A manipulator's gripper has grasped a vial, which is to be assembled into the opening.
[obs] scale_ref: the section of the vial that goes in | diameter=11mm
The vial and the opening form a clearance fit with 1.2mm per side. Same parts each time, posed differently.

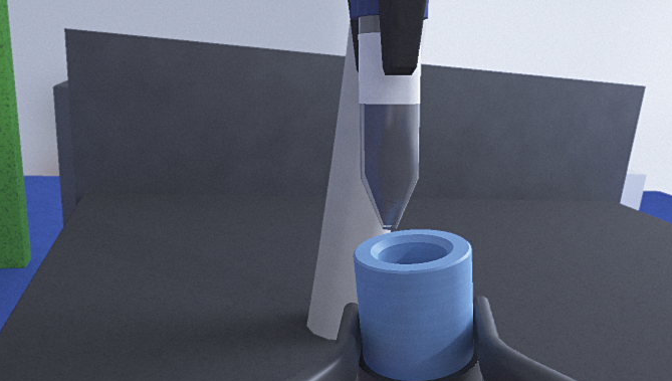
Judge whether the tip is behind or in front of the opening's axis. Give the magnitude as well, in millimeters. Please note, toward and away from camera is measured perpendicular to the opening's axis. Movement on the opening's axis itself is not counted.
2.2 mm behind

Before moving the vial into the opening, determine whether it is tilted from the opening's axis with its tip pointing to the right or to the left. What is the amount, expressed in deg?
4° left

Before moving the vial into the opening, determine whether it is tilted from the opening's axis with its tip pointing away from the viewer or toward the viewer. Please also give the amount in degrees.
5° toward
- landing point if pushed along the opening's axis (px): (390, 245)
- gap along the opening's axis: 3.6 mm

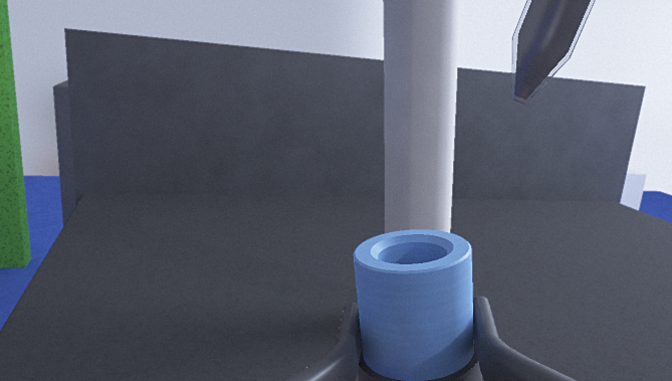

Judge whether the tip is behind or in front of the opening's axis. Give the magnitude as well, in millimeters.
6.9 mm behind

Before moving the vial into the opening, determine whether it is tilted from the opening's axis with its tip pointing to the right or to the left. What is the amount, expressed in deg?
23° left

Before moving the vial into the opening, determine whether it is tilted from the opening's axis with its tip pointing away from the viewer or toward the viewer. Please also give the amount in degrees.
0°
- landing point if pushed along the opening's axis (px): (518, 233)
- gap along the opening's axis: 25.6 mm
